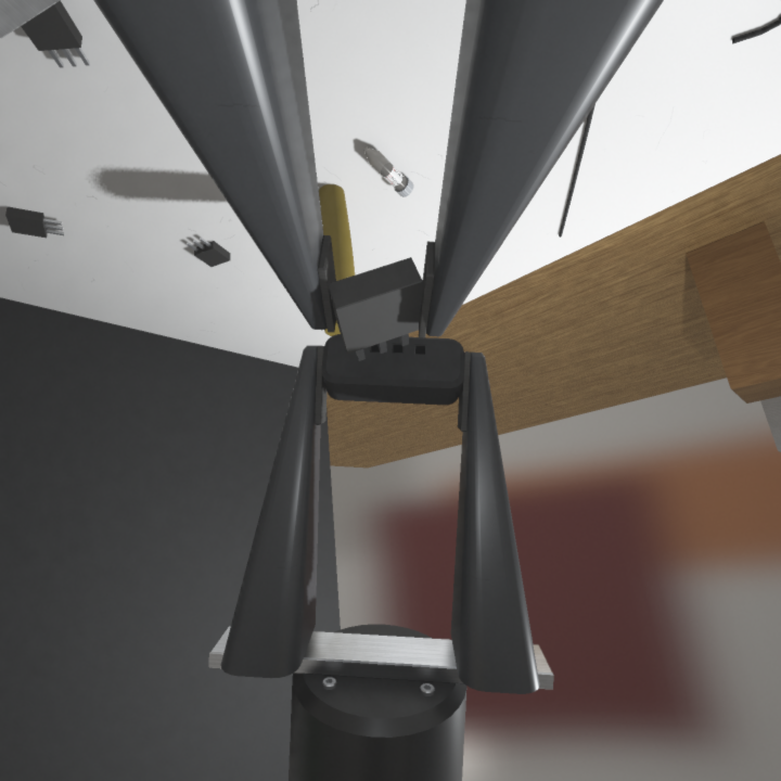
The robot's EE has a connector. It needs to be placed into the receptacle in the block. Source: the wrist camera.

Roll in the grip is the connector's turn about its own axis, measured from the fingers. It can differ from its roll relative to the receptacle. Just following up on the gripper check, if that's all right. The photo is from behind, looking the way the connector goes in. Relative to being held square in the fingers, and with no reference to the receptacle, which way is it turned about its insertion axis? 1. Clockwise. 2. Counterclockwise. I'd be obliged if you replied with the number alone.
2
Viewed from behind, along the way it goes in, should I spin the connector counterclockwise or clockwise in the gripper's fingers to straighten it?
clockwise
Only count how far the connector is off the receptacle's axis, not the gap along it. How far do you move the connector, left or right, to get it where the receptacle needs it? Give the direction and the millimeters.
5.3 mm right
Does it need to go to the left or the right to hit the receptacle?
right
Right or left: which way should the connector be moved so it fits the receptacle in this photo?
right
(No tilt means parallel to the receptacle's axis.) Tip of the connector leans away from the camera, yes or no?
Yes
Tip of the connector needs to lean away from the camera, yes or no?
No
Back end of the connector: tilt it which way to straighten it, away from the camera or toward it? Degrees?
Away from the camera, 2°
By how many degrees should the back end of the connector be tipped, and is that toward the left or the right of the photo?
2°, toward the right.
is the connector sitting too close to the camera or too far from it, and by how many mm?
too close to the camera, 2.4 mm
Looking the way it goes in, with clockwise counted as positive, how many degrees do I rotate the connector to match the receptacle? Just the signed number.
+23
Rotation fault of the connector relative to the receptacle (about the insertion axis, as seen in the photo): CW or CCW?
CCW
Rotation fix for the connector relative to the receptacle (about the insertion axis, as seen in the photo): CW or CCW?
CW
